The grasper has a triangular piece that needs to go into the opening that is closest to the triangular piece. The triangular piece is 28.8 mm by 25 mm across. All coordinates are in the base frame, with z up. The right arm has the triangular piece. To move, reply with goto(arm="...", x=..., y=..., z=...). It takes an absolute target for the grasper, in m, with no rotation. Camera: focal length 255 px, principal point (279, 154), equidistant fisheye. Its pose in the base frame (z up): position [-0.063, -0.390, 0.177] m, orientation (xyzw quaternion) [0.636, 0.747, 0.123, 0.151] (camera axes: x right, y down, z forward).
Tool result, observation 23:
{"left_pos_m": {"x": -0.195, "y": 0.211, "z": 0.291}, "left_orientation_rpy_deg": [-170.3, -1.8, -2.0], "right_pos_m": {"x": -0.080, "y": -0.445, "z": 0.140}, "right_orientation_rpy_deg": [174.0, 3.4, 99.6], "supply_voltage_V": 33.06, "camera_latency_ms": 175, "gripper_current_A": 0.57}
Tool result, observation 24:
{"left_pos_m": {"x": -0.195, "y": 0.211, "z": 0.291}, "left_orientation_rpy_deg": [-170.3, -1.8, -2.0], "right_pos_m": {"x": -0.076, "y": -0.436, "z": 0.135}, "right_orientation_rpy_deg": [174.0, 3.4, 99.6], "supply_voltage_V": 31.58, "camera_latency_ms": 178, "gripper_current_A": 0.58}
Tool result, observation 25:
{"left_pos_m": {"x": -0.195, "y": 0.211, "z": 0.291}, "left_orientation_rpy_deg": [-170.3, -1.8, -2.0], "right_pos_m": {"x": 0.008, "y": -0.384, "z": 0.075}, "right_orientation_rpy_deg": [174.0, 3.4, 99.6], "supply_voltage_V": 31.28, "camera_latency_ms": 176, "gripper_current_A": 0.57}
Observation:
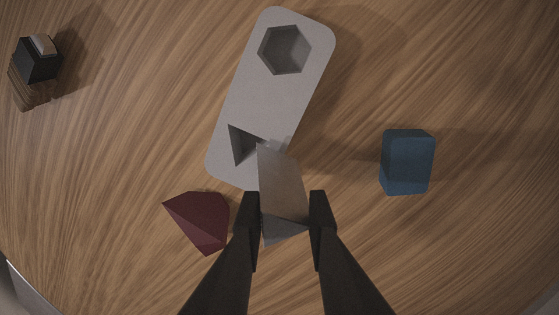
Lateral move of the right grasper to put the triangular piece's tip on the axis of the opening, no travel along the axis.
goto(arm="right", x=0.002, y=-0.402, z=0.075)
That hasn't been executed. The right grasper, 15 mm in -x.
goto(arm="right", x=-0.007, y=-0.384, z=0.075)
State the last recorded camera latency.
176 ms
